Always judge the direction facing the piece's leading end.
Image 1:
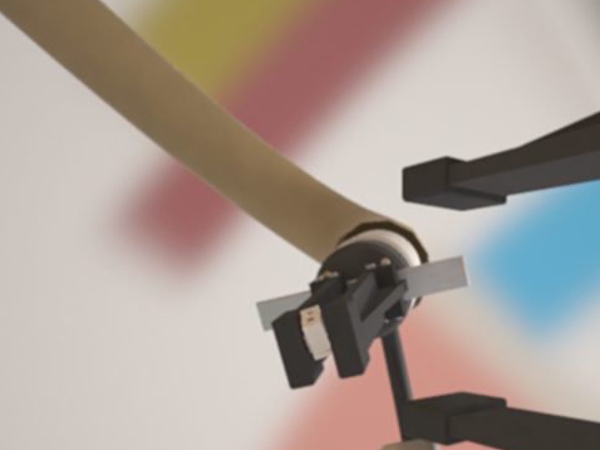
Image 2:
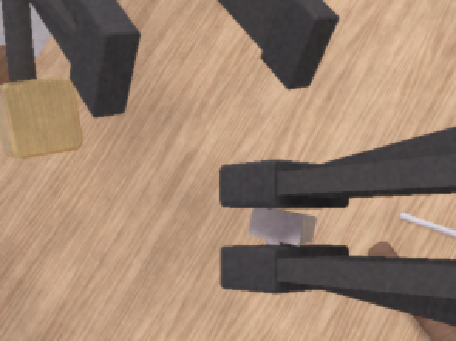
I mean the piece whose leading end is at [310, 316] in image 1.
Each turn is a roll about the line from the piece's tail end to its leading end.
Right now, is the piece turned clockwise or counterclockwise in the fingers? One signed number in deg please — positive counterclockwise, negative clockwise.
+11
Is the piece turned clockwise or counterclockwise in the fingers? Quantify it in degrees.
Counterclockwise, 11 degrees
